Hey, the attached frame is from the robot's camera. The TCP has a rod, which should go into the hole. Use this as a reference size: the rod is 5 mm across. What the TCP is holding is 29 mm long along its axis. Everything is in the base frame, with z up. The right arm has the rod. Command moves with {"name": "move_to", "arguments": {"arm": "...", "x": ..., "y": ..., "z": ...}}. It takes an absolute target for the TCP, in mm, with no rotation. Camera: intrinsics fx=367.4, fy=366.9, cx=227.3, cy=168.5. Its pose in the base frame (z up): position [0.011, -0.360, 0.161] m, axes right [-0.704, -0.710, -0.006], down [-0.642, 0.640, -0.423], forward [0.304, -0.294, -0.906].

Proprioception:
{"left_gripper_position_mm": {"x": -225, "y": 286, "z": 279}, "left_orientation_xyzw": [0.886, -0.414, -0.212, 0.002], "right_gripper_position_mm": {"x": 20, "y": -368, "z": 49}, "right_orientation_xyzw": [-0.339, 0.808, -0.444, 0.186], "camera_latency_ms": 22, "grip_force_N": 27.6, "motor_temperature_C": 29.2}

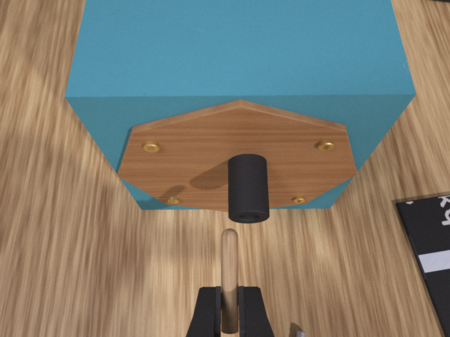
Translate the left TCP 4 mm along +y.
{"name": "move_to", "arguments": {"arm": "left", "x": -225, "y": 290, "z": 279}}

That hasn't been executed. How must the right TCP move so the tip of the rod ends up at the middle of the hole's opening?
{"name": "move_to", "arguments": {"arm": "right", "x": 19, "y": -375, "z": 47}}
